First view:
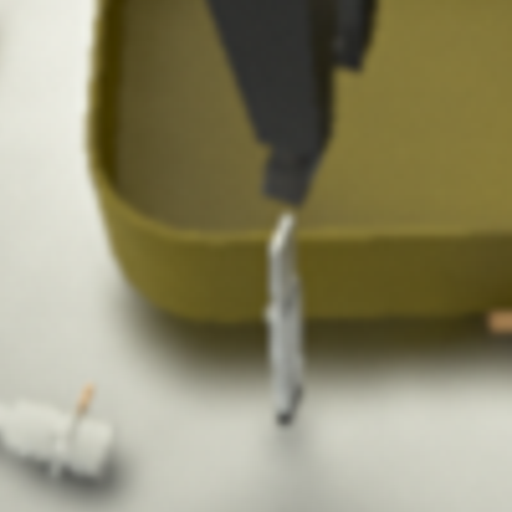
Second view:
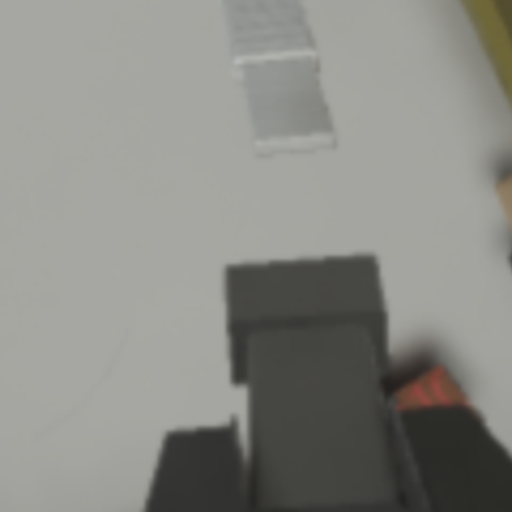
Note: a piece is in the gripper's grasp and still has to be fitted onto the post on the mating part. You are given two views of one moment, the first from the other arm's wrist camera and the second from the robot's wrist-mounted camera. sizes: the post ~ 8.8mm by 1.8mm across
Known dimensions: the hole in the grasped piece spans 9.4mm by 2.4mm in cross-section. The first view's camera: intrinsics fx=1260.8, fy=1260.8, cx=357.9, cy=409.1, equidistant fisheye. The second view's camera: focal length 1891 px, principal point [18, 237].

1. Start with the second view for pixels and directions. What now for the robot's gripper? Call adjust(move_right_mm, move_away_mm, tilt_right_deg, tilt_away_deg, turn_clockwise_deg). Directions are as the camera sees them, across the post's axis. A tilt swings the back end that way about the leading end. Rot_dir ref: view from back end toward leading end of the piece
adjust(2.8, -3.5, 3, -6, 0)
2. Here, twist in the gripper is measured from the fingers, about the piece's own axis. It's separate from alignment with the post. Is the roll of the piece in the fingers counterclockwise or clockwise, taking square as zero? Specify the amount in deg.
0 deg
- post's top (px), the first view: [281, 233]
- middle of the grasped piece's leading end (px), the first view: [295, 168]
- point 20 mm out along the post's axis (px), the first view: [279, 174]
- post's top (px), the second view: [296, 146]
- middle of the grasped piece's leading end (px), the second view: [301, 290]
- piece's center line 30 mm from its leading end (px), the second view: [324, 488]
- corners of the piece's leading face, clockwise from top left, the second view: [222, 263], [376, 251], [379, 316], [228, 327]
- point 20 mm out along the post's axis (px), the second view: [315, 221]
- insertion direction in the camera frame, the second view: [0.04, -0.42, 0.91]
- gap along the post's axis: 27 mm
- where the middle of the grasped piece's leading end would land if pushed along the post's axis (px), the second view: [277, 181]
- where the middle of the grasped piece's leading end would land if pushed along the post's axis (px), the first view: [297, 248]
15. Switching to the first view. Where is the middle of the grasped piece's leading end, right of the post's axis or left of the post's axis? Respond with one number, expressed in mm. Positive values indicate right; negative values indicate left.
3
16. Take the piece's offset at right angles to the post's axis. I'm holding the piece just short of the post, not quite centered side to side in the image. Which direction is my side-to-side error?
Rightward.
